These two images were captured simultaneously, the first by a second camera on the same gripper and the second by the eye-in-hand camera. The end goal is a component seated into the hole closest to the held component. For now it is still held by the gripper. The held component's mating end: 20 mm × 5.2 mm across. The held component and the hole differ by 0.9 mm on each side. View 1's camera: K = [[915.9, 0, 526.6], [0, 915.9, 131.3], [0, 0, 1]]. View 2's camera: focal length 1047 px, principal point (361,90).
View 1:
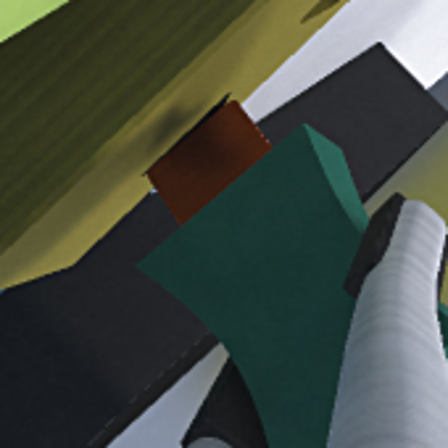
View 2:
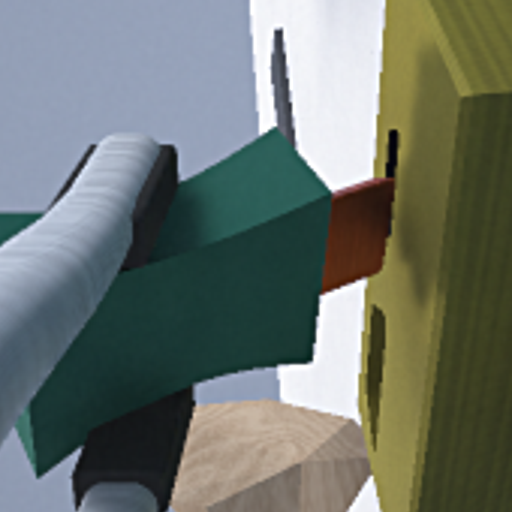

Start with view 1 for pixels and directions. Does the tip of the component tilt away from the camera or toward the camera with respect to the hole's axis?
Away
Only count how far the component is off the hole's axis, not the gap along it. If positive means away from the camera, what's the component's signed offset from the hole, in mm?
-8 mm
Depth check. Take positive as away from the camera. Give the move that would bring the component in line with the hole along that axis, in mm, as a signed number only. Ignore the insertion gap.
+8
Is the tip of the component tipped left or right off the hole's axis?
Right
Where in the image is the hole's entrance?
(190,134)
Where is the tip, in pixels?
(196,139)
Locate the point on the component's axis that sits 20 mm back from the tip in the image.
(257,223)
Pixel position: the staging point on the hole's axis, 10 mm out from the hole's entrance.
(228,173)
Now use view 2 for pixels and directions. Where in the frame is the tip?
(380,217)
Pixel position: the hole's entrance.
(390,176)
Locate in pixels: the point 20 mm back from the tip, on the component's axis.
(269,257)
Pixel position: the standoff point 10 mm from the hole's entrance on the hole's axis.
(330,181)
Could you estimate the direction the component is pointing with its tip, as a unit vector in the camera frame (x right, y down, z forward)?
[0.84, -0.24, 0.49]
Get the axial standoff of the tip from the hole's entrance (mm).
3
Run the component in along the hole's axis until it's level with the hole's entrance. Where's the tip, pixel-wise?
(399,215)
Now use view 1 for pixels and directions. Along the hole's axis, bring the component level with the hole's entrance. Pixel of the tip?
(184,126)
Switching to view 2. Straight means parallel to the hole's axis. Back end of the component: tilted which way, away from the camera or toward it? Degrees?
Toward the camera, 18.6°
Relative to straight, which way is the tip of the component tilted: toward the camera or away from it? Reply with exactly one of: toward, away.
away
